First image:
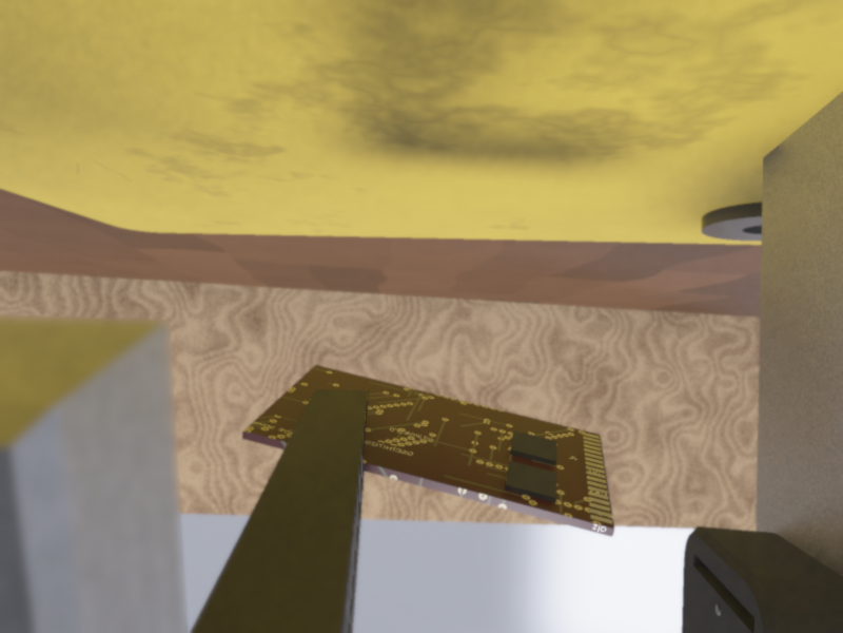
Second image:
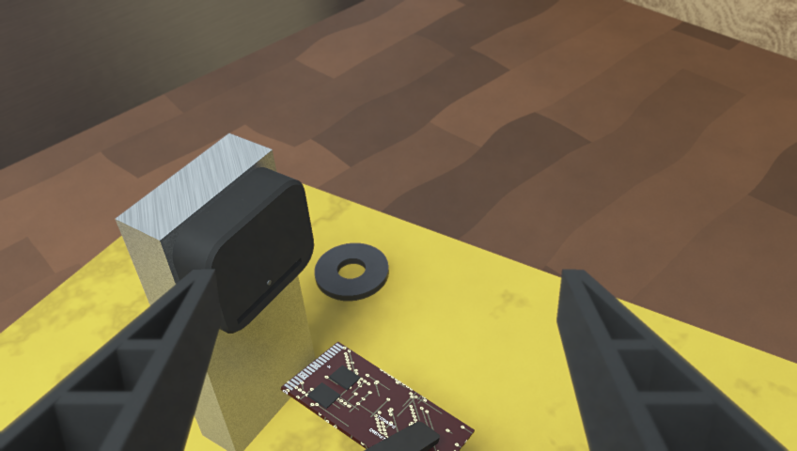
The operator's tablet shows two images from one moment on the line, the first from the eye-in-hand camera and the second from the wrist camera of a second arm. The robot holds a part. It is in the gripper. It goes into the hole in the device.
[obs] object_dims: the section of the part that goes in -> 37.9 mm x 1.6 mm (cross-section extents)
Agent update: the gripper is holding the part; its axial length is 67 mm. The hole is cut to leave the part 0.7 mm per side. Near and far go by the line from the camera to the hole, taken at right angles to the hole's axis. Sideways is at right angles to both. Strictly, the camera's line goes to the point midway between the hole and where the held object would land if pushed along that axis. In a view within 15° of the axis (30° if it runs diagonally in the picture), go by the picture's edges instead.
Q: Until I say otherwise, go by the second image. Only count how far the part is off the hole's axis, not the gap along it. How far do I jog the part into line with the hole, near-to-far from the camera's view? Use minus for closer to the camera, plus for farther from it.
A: -13.5 mm
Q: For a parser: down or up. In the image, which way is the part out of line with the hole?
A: down
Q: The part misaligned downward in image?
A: Yes
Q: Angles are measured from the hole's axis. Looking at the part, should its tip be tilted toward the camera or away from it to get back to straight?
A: away
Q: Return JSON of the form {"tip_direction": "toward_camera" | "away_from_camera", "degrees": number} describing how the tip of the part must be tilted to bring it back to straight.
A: {"tip_direction": "away_from_camera", "degrees": 8}
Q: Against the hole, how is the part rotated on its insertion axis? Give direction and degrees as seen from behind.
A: Clockwise 19°
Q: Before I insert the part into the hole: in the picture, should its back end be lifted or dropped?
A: Lifted
